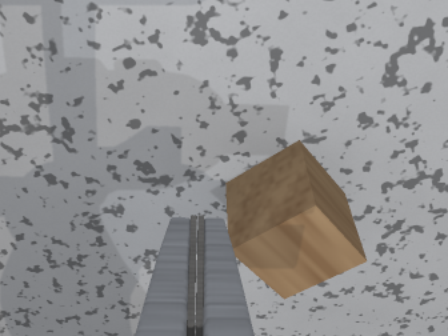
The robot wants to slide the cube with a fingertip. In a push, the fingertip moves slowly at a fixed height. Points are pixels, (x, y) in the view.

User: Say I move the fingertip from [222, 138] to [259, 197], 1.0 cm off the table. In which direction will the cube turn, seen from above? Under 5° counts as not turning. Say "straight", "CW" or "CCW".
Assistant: CCW

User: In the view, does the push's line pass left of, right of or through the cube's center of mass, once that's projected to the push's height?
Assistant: Left of it

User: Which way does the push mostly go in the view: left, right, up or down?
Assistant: down
